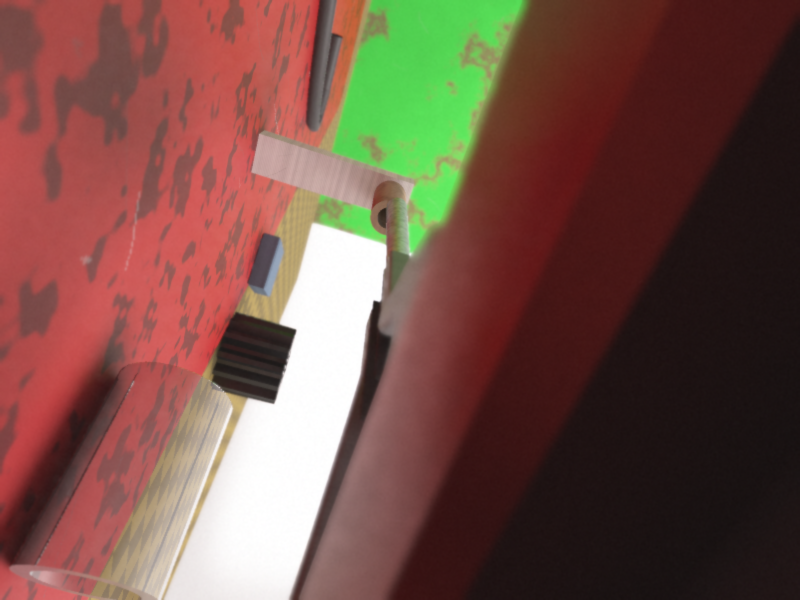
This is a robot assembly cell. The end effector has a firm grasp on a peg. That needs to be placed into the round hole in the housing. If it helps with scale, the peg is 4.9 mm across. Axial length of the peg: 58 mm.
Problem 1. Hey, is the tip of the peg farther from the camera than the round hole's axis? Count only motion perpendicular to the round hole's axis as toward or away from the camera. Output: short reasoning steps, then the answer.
Leading end at x=396, y=207, round hole at x=388, y=218
Gap along the axis ≈ 1.8 mm
Pushed straight in, it lands at x=396, y=205
Its miss has a component of 13.3 px closer to the camera
Scale that way ≈ 3.95 px/mm
Offset = 13.3 / 3.95 = 3.4 mm
Final answer: No
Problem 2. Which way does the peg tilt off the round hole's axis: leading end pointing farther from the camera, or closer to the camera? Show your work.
If it were straight, the peg would be seen about 16° from end-on
It's seen about 20° from end-on
Its rear end leans 20 - 16 = 4° farther from the camera, so its leading end points closer to the camera
Final answer: Closer
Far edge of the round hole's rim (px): x=387, y=229
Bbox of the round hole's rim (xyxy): [377, 207, 399, 229]
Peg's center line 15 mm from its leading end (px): x=397, y=231
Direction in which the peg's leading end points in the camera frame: [-0.01, -0.50, 0.86]
